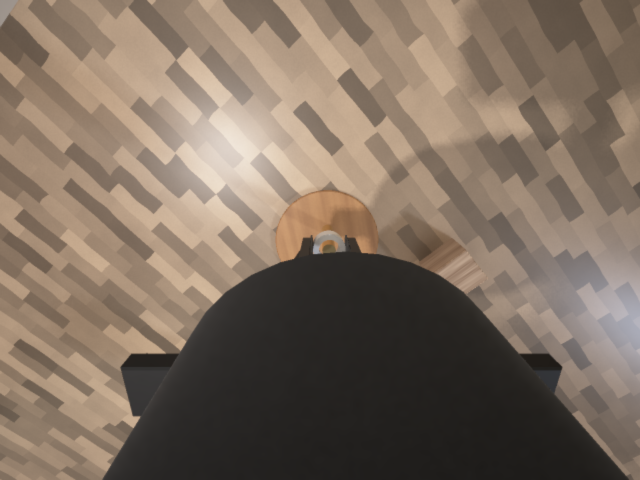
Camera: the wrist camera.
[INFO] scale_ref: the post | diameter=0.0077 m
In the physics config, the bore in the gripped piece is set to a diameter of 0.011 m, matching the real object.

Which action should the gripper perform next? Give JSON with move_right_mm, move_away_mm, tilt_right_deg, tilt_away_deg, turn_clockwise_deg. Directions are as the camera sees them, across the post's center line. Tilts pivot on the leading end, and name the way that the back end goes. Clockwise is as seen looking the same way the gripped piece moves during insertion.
{"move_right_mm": 0.3, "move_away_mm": 4.3, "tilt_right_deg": -4, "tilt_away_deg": 4, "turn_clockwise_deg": 0}
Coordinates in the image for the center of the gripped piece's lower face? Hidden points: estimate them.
(328, 245)
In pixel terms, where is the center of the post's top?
(329, 250)
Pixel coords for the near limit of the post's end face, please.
(328, 244)
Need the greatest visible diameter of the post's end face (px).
14 px
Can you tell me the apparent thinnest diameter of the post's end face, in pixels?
13 px
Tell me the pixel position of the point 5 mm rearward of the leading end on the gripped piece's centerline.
(328, 248)
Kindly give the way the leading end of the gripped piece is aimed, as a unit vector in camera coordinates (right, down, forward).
[-0.06, -0.28, 0.96]
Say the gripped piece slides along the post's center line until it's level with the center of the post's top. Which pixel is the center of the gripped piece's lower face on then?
(327, 243)
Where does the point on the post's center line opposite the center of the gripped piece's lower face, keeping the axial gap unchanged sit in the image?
(329, 252)
